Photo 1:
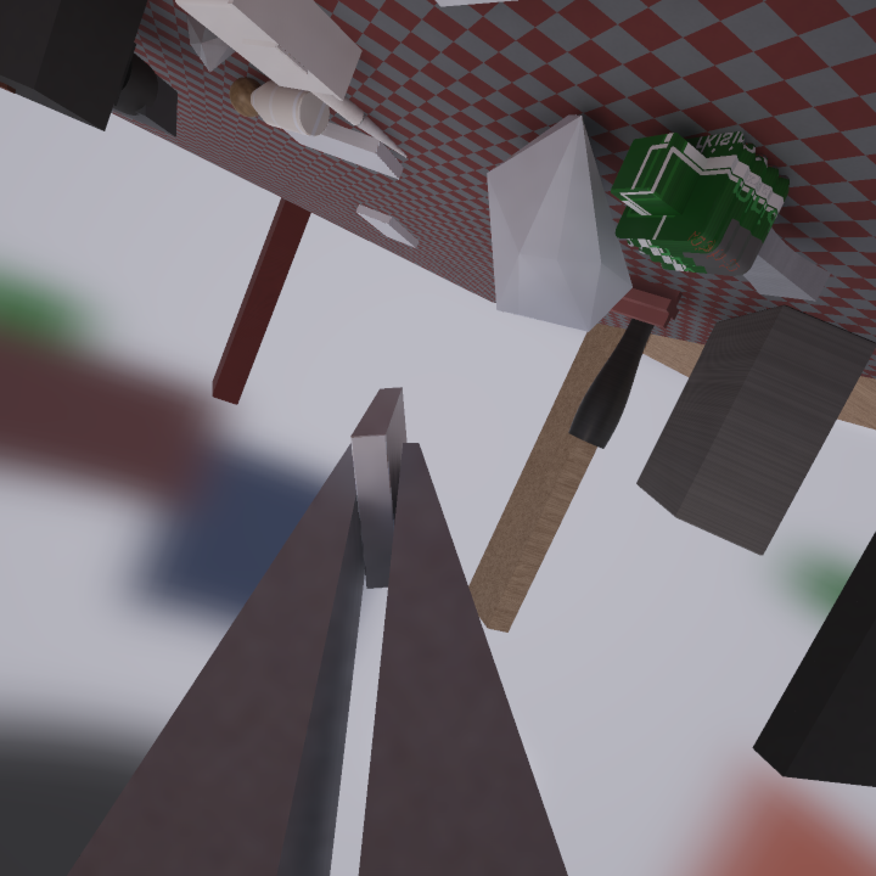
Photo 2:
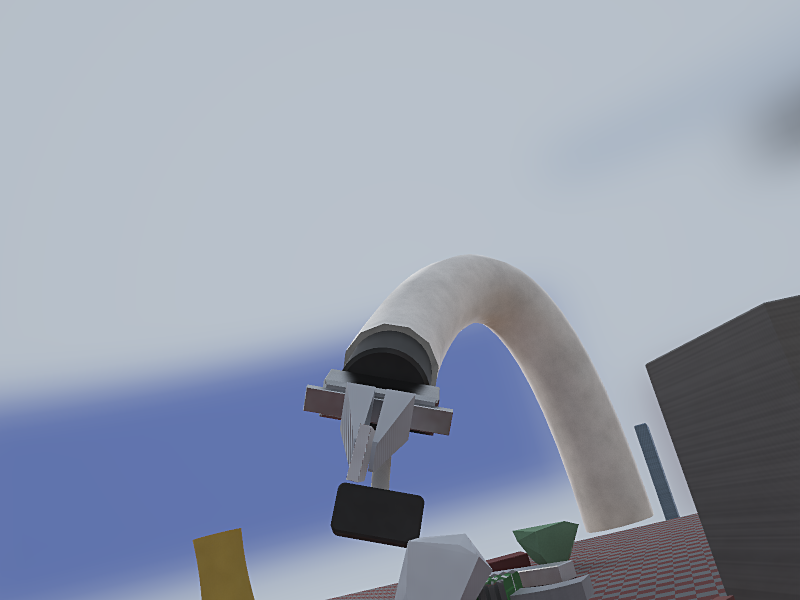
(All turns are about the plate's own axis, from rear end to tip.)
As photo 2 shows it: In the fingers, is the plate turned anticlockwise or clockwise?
clockwise
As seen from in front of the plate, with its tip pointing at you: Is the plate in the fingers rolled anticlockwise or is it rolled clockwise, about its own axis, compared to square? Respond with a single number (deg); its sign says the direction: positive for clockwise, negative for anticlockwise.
4
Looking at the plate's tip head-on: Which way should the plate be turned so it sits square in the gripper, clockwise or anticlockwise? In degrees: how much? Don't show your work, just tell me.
anticlockwise, 4 deg
